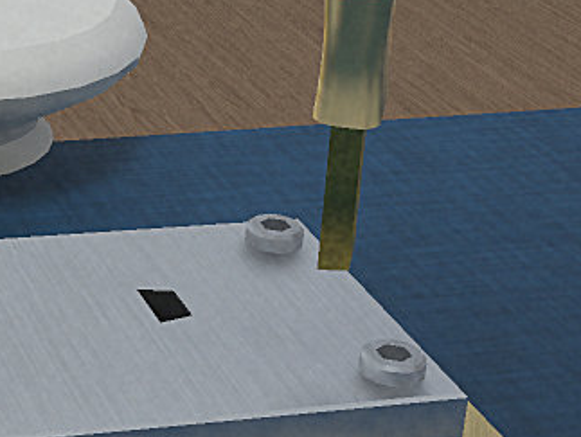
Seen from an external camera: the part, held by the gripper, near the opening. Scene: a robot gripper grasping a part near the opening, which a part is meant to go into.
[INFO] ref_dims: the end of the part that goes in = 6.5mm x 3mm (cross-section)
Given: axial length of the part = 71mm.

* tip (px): [336, 258]
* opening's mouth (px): [165, 304]
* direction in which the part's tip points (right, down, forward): [-0.03, 0.95, 0.33]
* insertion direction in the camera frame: [-0.05, 0.95, 0.32]
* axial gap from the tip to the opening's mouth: 9.8 mm
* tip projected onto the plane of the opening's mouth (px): [325, 347]

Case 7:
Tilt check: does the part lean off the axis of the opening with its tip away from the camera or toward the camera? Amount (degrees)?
0°

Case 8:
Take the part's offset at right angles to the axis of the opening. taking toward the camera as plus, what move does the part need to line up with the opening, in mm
-5.0 mm

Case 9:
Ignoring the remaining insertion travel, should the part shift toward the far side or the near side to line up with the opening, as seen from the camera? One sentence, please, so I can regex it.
It should shift toward the far side.

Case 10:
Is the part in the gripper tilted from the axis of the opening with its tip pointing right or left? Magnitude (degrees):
right, 1°

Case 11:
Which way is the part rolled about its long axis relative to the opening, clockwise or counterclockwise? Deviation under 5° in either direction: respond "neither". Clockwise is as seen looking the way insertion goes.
clockwise
